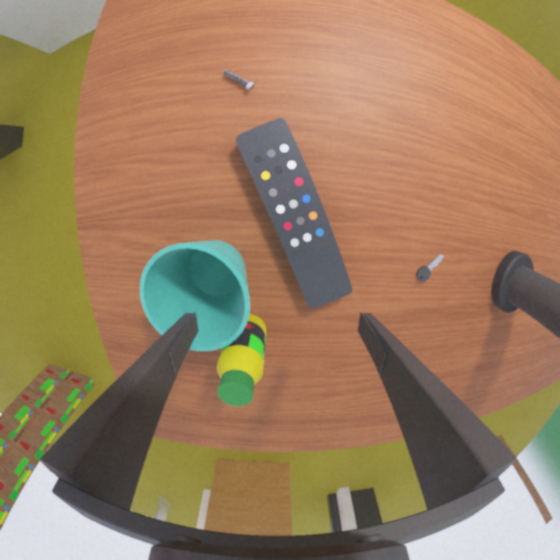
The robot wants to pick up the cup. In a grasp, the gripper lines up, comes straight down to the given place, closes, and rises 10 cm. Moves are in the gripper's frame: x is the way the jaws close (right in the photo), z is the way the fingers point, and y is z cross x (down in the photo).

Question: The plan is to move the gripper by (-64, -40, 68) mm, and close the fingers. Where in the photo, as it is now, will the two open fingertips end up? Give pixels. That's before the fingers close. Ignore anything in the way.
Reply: (148, 240) and (260, 236)

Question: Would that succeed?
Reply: No.
